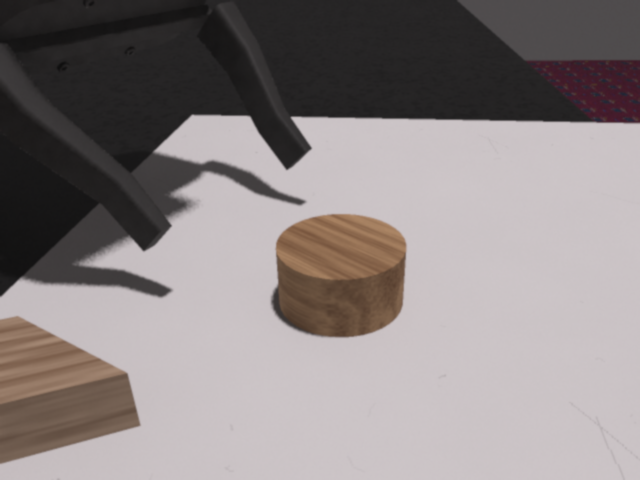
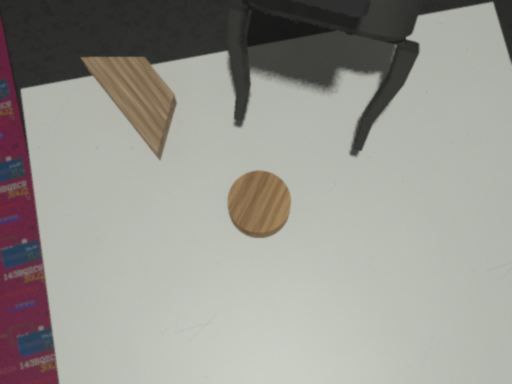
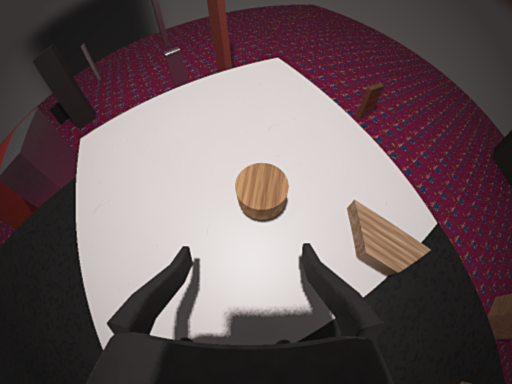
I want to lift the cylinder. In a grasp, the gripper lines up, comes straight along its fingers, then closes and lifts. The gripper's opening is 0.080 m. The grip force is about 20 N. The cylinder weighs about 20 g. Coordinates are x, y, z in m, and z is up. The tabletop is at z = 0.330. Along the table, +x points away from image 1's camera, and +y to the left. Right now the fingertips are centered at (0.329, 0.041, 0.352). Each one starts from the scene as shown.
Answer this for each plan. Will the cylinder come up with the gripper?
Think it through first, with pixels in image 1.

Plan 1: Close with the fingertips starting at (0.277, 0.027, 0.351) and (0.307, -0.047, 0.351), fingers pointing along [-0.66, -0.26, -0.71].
Open fingertips: (260, 263) and (470, 217)
Their height above the table: 0.021 m
Way in: clear.
The fingers overlap it by 0.010 m from their tips.
Width at the pads: 0.042 m
Once gripped, the pads press on it head-on.
Weight: about 20 g
Center of mass: (340, 271)
The pads can hold that.
Answer: Yes

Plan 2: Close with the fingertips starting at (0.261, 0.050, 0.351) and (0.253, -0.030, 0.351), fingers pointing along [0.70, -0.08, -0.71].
Open fingertips: (179, 293) and (451, 306)
Their height above the table: 0.021 m
Way in: clear.
Between the pads: nothing. They close 0.005 m short of it.
Answer: No

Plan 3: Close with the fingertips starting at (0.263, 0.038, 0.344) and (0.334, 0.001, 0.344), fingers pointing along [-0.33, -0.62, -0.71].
Open fingertips: (222, 308) and (337, 204)
Their height above the table: 0.014 m
Way in: clear.
The fingers overlap it by 0.006 m from their tips.
They meet a corner or a slope.
That's too steep for friction to hold.
Answer: No
